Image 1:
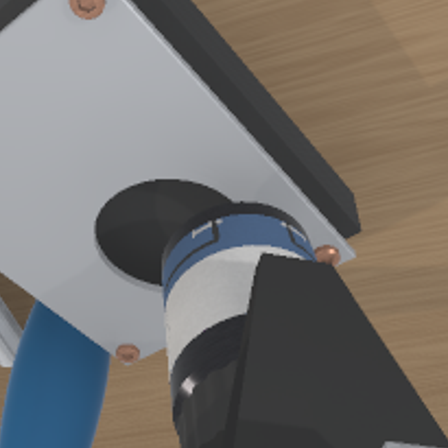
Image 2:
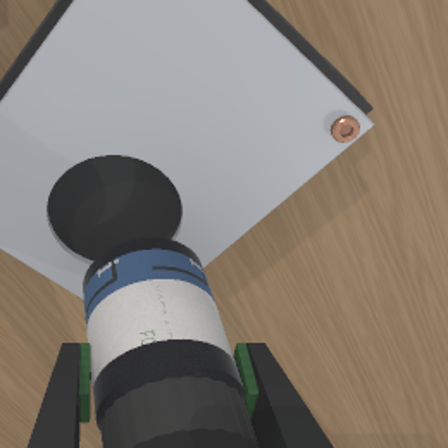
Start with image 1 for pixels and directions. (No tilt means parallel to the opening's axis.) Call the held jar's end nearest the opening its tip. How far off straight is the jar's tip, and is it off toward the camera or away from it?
7°, away from the camera

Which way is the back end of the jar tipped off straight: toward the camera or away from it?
The back end is tipped toward the camera.

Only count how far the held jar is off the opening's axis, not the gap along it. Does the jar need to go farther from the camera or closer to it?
Farther from the camera, by 6 mm.

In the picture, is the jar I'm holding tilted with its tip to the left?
Yes

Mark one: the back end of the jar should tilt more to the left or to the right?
left

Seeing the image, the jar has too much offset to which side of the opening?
The right

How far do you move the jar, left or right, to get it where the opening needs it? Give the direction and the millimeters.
15 mm left
